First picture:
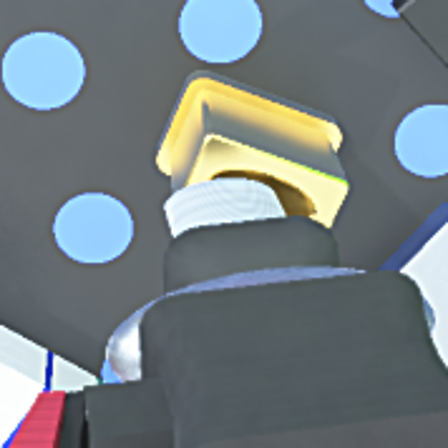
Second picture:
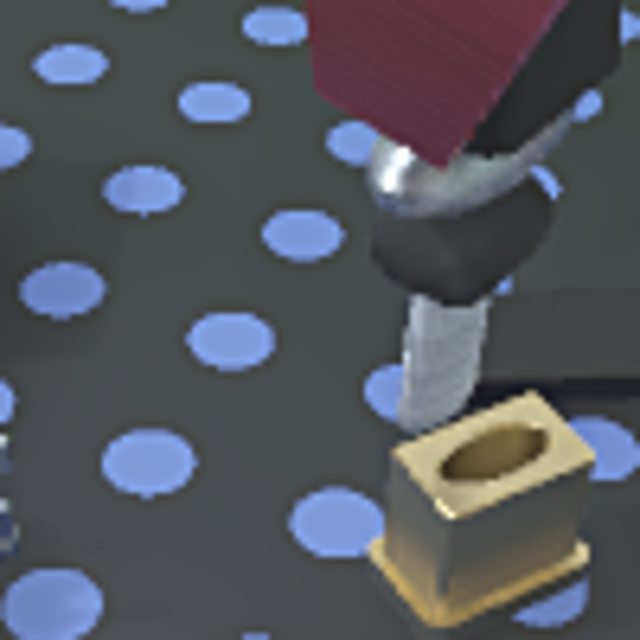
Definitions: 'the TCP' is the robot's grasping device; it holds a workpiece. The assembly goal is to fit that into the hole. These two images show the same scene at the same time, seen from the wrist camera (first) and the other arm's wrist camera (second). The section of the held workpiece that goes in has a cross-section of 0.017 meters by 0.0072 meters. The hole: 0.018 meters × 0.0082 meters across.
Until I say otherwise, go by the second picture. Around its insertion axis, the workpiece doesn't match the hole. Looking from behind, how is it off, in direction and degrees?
Counter-clockwise by 25°

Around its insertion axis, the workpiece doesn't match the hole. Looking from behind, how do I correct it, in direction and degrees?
Clockwise by 25°

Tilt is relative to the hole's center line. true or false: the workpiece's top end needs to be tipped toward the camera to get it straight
true

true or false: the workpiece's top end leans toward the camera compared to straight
false

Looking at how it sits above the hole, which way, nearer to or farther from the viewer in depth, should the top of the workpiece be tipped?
Toward the viewer

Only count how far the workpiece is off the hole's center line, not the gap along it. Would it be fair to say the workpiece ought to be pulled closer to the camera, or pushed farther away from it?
pushed

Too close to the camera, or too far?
Too close.

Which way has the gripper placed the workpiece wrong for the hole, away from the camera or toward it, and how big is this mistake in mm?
Toward the camera, 4.3 mm.

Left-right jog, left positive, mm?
-8.9 mm

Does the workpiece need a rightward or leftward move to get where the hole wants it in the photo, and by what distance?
Rightward, 8.9 mm

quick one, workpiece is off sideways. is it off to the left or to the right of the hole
to the left
